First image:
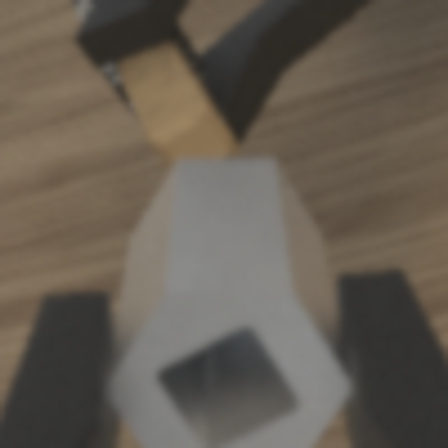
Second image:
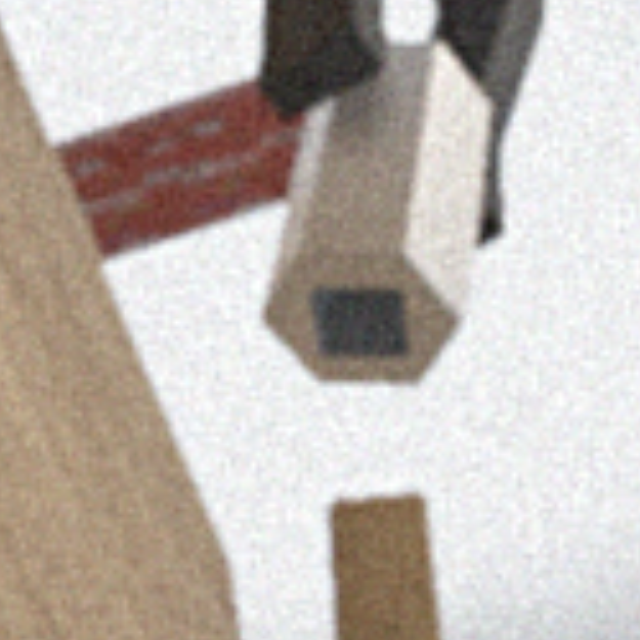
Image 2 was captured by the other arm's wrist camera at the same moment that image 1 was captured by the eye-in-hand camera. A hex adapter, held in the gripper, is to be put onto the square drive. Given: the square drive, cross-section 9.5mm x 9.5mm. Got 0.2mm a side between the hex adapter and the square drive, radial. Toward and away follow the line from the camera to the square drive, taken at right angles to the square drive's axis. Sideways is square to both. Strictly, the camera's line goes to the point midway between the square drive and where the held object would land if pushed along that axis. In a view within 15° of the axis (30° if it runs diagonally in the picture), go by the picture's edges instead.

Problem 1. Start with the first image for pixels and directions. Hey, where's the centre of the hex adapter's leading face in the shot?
(226, 236)
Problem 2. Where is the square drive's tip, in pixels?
(196, 149)
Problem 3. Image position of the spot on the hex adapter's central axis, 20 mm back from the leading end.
(227, 302)
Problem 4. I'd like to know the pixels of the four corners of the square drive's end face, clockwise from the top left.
(156, 144), (205, 111), (236, 154), (188, 187)
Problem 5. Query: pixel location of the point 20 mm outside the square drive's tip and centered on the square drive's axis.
(228, 209)
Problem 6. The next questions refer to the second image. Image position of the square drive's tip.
(378, 512)
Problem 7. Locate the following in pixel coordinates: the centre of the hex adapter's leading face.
(360, 323)
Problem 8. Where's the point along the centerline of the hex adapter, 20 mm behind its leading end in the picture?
(381, 207)
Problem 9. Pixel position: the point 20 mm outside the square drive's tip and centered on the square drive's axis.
(364, 351)
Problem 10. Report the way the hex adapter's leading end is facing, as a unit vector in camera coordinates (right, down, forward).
[-0.16, 0.61, -0.78]
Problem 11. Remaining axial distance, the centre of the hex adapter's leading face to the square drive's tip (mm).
25 mm
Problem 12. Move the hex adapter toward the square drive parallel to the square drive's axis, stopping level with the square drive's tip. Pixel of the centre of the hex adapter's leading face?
(376, 523)
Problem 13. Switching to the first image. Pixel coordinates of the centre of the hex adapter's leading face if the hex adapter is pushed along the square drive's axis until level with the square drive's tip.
(187, 158)
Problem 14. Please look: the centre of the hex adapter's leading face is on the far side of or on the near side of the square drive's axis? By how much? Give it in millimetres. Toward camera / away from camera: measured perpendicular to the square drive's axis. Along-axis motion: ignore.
0 mm
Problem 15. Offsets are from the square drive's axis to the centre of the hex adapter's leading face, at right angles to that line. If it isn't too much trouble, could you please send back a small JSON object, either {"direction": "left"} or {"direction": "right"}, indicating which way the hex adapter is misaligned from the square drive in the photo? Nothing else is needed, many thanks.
{"direction": "left"}
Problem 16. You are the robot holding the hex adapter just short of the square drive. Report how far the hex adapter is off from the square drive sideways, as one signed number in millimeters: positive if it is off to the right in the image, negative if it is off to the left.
-2 mm
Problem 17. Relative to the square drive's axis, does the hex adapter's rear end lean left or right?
left
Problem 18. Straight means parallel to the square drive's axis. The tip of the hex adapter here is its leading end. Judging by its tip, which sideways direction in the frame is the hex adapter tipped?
Right
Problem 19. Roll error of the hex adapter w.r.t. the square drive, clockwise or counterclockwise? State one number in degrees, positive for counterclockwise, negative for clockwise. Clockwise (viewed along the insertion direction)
-3
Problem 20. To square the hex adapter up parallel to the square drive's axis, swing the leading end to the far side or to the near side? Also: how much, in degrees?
9 degrees to the near side
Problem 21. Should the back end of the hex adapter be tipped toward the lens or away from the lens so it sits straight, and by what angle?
Away from the lens, 9°
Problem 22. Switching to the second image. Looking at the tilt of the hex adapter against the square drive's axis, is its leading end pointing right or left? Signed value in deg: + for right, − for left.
-10
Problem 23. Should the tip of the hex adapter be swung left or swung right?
It should be swung right.
